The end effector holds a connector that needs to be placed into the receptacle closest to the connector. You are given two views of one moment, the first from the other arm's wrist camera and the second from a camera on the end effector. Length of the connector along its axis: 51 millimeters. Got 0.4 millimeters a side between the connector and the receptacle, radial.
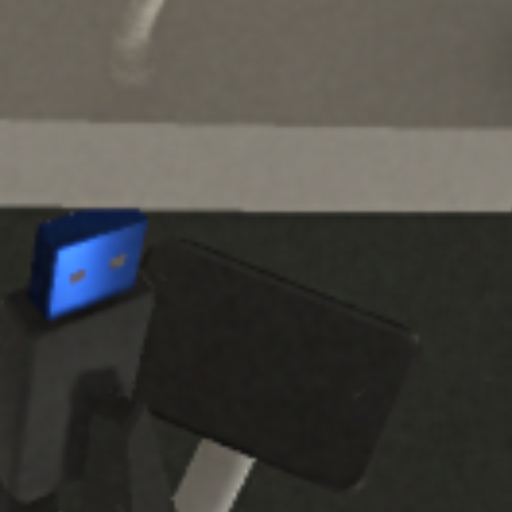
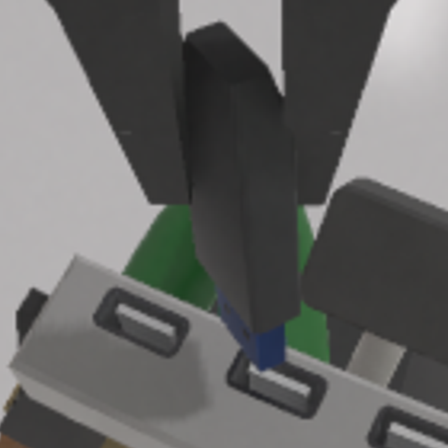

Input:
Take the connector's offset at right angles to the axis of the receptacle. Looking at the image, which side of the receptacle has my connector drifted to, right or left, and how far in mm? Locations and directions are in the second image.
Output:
Left, 3.1 mm
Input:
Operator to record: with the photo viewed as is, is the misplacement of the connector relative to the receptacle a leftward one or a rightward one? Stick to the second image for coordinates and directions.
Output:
Leftward
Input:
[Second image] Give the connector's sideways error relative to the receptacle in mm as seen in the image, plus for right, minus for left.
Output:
-3.1 mm
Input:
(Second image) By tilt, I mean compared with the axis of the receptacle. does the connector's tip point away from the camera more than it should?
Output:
no
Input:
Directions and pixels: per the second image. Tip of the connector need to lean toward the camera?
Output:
No
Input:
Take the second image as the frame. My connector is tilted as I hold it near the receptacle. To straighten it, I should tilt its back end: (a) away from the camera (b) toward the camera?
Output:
b
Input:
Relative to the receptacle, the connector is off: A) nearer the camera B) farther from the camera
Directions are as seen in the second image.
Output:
B
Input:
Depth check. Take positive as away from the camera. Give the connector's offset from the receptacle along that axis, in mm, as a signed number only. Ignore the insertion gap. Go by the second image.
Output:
+3.7
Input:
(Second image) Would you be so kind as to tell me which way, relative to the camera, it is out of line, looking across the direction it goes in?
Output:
Away from the camera
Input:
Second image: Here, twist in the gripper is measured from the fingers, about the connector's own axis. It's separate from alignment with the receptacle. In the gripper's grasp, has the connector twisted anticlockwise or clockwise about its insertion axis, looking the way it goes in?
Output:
Anticlockwise
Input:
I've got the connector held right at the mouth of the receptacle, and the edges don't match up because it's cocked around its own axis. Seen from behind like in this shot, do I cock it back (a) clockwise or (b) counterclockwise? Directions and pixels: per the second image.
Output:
b
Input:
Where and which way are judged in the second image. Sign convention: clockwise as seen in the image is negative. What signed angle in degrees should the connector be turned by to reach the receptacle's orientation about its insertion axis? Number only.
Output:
34.0
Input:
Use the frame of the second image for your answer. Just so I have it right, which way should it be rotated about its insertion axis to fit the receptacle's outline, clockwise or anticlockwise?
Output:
Anticlockwise
